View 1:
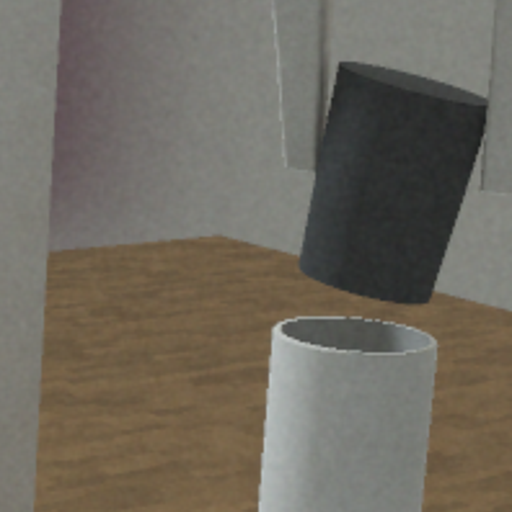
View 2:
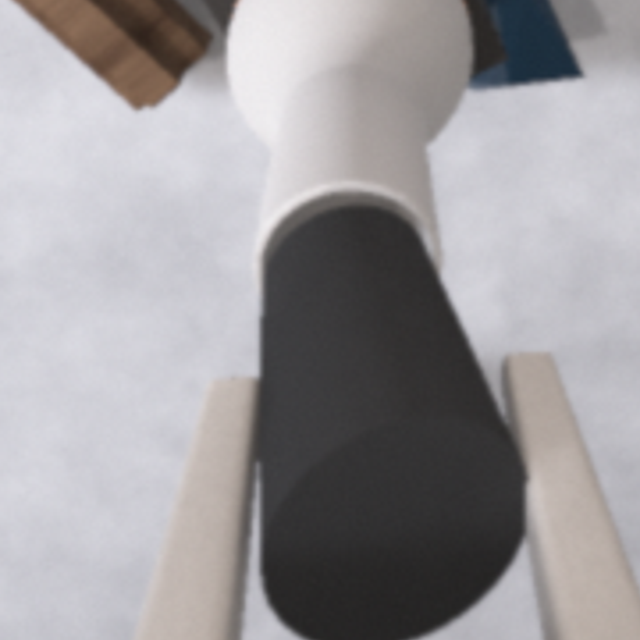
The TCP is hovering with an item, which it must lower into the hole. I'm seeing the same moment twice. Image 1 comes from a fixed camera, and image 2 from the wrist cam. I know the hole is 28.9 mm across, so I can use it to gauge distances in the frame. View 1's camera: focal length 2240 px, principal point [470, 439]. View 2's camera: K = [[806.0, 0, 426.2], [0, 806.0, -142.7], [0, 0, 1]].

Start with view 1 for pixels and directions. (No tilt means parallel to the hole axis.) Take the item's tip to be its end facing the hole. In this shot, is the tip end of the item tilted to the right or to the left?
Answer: It's tilted to the left.

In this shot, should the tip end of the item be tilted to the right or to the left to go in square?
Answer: It should be tilted to the right.

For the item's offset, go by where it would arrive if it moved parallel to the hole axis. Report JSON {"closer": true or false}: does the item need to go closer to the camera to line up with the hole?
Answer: {"closer": true}

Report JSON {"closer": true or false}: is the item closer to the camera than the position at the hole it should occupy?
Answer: {"closer": false}

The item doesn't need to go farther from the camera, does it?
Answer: No, it doesn't.
